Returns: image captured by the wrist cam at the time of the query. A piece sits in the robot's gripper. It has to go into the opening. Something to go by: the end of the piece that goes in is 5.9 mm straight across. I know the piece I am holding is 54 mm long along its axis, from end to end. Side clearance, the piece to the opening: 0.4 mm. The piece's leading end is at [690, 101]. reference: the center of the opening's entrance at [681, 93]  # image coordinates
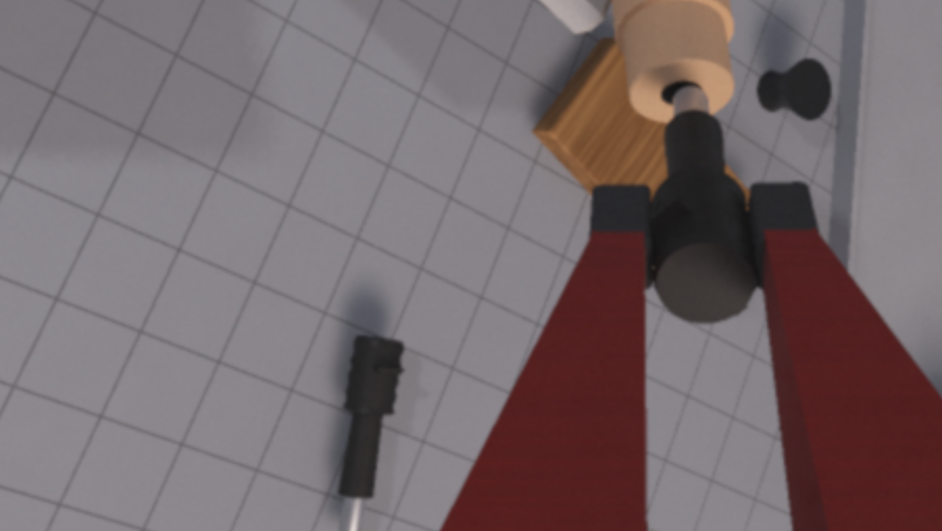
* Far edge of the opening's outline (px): [683, 105]
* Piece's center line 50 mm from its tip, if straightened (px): [725, 376]
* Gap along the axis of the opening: 3 mm
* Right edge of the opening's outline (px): [701, 91]
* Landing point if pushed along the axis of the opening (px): [688, 87]
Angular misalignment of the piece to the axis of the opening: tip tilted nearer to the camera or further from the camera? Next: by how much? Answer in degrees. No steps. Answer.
Further, 27°
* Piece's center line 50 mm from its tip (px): [704, 268]
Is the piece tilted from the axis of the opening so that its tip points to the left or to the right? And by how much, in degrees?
Right, 1°
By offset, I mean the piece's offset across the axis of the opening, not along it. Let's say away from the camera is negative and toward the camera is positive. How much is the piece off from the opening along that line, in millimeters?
+2 mm
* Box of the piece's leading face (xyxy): [673, 85, 708, 117]
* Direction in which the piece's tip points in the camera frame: [0.06, -0.47, 0.88]
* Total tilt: 27°
